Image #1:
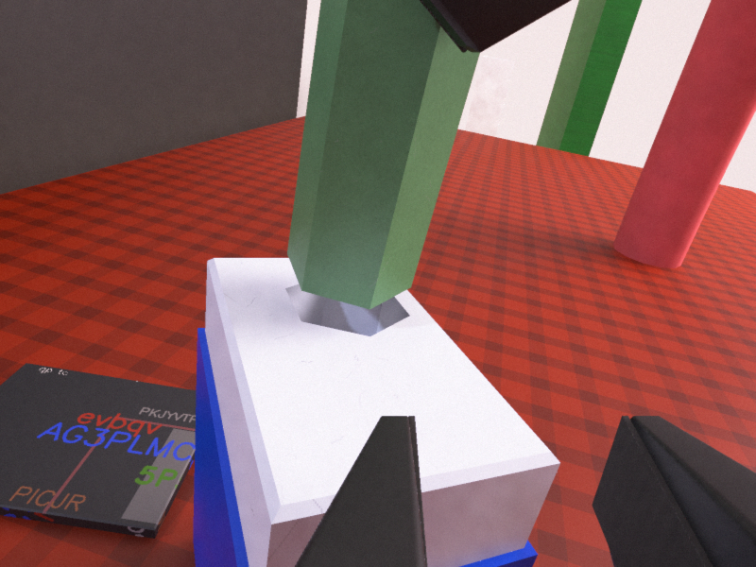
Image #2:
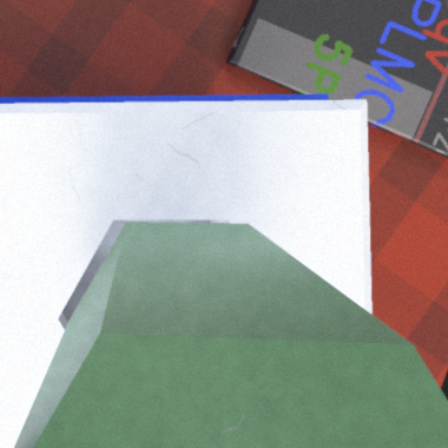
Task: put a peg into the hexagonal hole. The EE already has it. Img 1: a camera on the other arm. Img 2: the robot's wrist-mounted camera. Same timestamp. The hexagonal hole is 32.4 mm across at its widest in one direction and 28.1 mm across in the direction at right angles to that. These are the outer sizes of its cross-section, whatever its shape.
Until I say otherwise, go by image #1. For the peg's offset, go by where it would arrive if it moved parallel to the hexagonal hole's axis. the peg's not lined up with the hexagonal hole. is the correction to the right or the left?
to the right
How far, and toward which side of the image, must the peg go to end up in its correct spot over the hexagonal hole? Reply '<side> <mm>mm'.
right 0.9mm
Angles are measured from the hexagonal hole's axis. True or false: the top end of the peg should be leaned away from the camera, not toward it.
True
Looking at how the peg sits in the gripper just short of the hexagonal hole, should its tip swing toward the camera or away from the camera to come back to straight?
Its tip should swing 7.0° toward the camera.
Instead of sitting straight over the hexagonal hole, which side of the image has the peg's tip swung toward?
Left
